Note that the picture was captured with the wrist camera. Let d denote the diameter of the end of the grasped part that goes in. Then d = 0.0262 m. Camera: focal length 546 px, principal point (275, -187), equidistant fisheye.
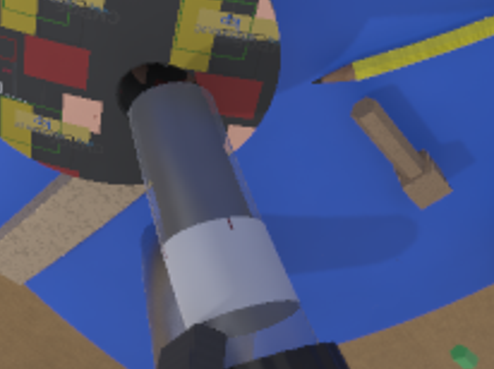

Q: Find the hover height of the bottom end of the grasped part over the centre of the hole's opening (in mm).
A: 11.6 mm
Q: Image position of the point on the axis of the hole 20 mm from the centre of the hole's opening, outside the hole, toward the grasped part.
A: (155, 136)
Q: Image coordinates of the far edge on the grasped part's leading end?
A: (165, 130)
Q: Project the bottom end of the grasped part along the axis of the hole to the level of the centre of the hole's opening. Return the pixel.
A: (173, 87)
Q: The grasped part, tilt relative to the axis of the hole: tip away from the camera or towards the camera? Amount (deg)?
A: Towards, 12 degrees
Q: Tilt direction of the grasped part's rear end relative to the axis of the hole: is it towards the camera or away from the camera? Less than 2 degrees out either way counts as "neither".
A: Away
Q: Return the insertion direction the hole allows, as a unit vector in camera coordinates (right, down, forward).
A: [-0.10, -0.10, 0.99]
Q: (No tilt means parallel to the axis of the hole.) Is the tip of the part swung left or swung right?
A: It's swung left.
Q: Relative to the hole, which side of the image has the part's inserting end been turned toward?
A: Left
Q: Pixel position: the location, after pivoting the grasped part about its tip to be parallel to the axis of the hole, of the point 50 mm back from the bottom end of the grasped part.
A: (159, 230)
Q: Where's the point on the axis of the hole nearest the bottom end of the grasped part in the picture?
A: (157, 120)
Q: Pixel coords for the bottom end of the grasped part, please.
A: (171, 107)
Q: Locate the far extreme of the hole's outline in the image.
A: (156, 130)
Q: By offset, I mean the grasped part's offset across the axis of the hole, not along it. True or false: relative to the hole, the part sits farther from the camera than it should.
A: False
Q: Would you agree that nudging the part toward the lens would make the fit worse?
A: Yes
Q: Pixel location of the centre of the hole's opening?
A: (160, 98)
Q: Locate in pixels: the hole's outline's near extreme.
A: (164, 64)
